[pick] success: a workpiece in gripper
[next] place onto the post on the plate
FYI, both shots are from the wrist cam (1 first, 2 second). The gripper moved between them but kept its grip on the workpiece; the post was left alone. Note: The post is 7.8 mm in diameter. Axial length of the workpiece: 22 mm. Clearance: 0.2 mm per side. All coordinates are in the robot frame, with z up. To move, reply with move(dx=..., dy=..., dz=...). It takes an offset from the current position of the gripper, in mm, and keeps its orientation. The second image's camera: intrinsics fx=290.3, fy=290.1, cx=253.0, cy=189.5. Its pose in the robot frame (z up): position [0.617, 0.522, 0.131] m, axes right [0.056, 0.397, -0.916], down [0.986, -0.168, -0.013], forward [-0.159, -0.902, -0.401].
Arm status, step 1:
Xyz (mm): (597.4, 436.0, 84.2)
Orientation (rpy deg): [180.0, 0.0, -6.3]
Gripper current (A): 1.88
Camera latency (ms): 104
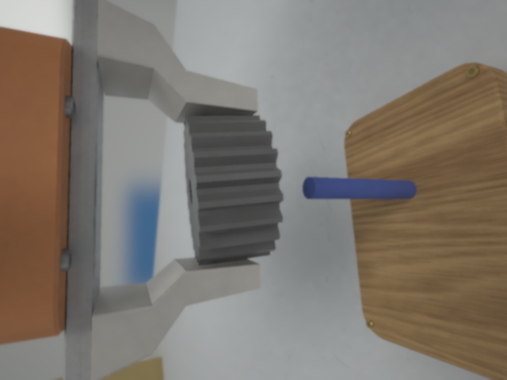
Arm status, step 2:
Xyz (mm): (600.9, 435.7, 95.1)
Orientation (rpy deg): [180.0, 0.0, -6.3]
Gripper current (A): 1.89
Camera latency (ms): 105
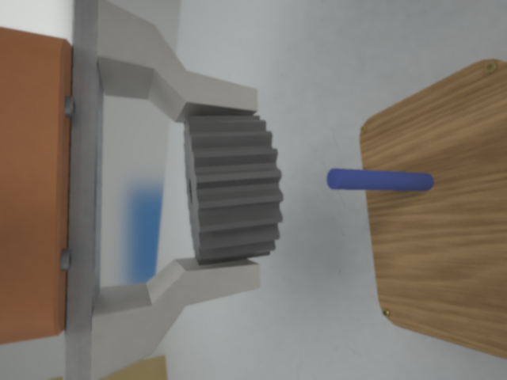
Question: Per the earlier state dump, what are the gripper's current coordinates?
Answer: (600.9, 435.7, 95.1)

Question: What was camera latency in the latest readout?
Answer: 105 ms
